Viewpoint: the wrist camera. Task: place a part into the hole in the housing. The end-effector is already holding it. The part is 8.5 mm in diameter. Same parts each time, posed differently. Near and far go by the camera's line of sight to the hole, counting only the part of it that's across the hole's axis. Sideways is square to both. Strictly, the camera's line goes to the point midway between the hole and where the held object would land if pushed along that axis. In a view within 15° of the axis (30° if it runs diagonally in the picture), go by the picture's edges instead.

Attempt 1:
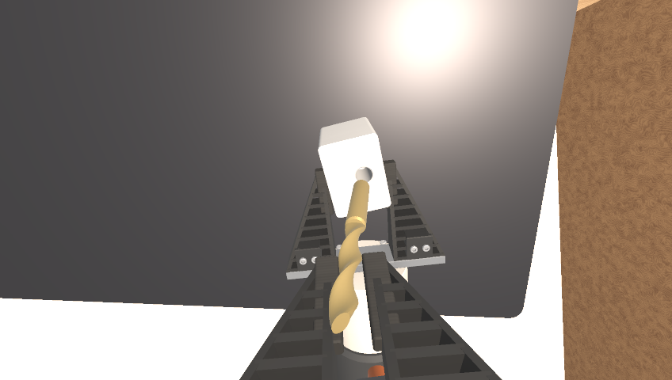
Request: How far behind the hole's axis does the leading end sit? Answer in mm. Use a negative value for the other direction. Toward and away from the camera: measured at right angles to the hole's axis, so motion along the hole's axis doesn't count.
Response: 2.9
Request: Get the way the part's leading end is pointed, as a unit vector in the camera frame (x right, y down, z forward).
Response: [0.13, -0.40, 0.91]

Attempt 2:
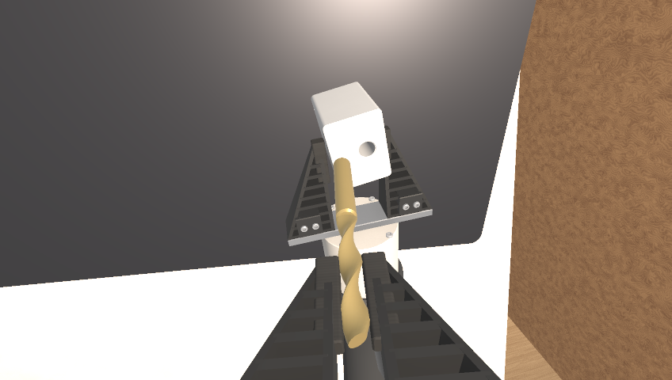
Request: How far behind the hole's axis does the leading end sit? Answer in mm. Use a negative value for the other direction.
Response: -8.3
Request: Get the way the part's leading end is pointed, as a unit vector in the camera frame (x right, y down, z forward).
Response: [-0.03, -0.59, 0.81]

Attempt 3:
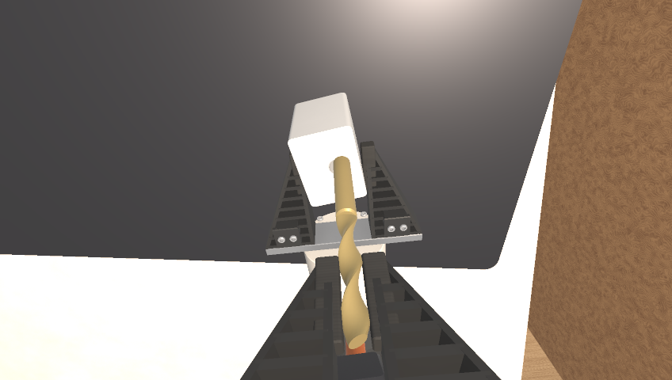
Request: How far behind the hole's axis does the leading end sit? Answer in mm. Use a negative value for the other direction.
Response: -3.7
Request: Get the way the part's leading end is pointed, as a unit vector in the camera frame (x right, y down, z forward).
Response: [-0.03, -0.60, 0.80]

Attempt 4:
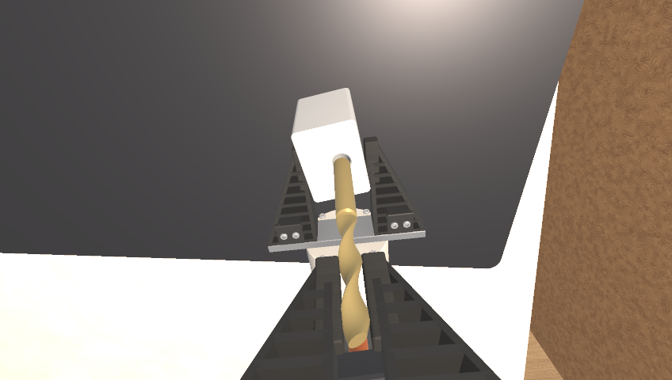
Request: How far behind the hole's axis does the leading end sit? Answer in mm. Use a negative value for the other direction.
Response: 0.0
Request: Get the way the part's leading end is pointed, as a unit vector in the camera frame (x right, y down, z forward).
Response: [-0.03, -0.59, 0.81]

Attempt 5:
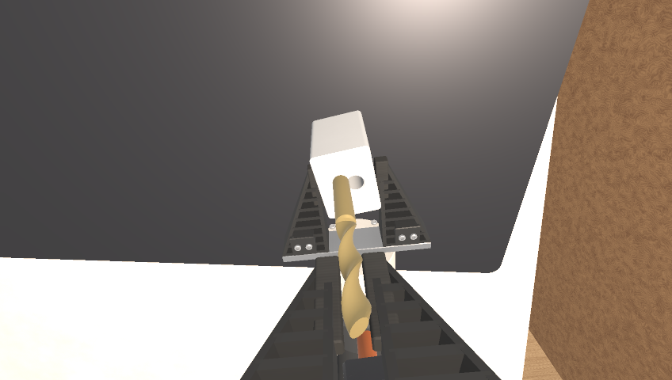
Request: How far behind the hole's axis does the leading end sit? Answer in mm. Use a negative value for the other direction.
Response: -6.3
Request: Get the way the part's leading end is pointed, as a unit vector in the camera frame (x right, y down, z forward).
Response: [-0.04, -0.45, 0.89]

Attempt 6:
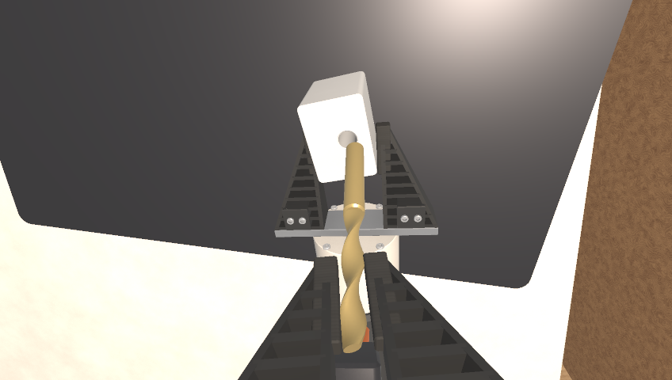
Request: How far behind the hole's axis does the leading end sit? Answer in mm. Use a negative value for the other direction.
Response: 1.2
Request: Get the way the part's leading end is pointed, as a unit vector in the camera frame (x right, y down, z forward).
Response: [0.05, -0.71, 0.70]

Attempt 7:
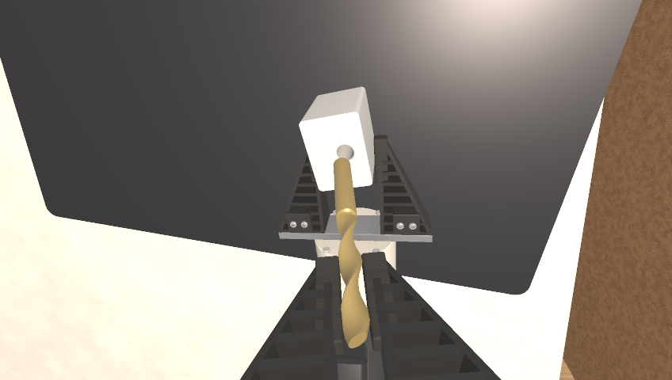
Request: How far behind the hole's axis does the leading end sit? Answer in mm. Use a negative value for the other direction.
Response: 0.1
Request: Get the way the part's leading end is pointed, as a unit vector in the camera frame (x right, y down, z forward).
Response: [-0.03, -0.59, 0.81]

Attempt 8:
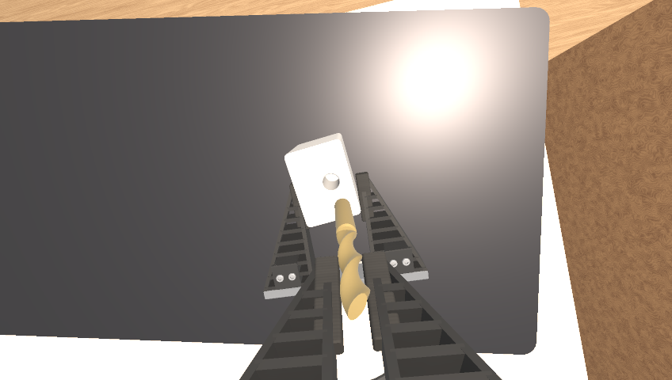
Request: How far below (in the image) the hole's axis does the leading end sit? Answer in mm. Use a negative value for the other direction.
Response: 11.5
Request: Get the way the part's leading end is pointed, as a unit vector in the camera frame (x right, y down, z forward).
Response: [-0.02, -0.24, 0.97]
